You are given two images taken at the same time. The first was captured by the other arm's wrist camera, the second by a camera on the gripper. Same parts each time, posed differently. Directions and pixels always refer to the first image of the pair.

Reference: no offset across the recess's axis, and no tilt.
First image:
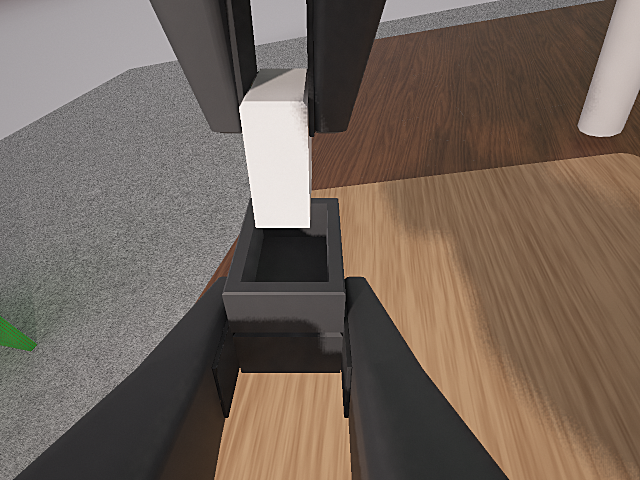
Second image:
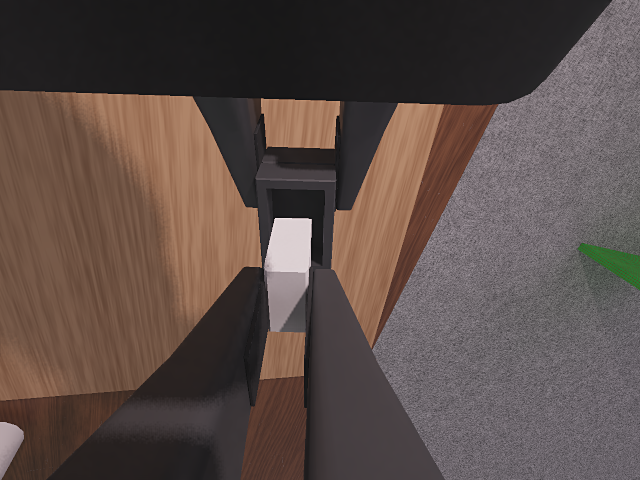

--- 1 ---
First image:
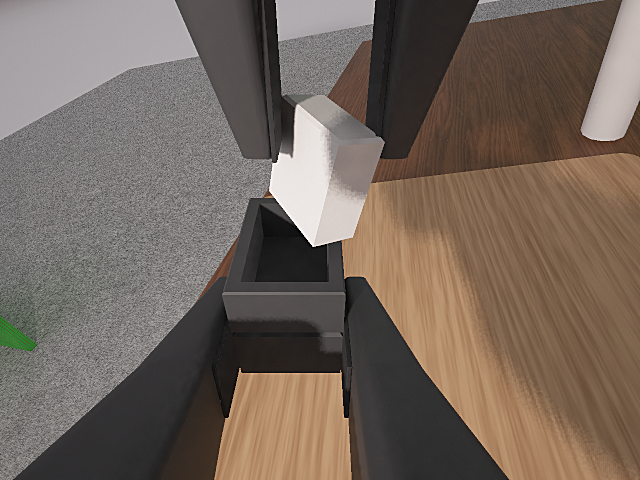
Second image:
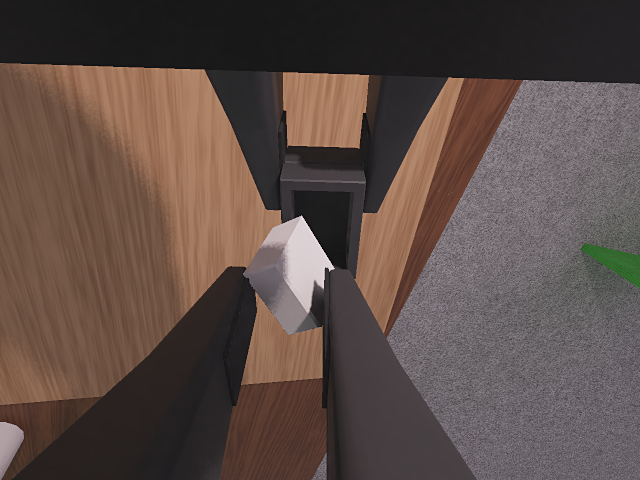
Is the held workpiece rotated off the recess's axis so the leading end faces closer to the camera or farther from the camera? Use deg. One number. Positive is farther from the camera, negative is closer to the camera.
2

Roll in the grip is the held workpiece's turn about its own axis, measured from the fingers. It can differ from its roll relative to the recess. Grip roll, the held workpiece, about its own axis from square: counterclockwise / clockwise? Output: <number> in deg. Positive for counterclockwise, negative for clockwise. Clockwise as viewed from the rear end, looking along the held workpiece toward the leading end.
31

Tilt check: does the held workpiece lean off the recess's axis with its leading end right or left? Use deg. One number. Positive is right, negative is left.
-11

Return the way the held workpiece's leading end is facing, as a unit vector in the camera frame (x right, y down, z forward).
[-0.20, 0.76, 0.62]

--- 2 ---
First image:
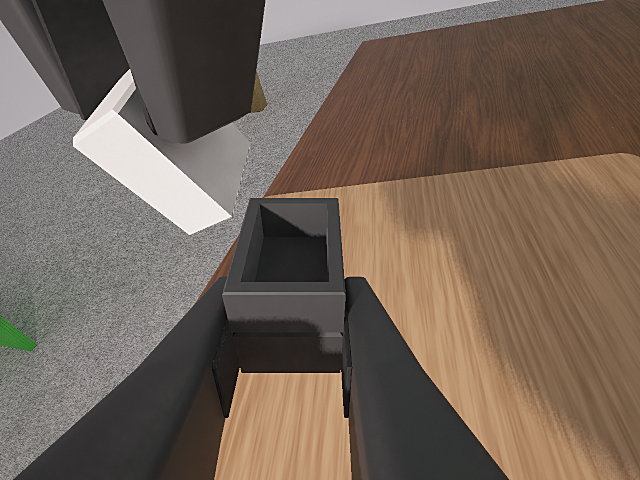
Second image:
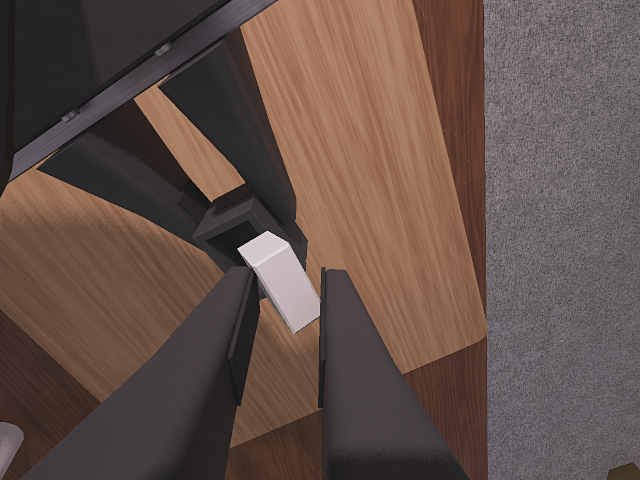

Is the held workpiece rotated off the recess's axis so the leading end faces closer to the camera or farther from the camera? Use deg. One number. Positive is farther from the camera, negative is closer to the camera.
4

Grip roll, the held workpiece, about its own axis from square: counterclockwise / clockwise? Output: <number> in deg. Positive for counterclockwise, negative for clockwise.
30

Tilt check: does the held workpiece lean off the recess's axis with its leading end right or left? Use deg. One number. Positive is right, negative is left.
32

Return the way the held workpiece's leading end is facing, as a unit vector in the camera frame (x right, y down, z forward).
[0.51, 0.56, 0.65]
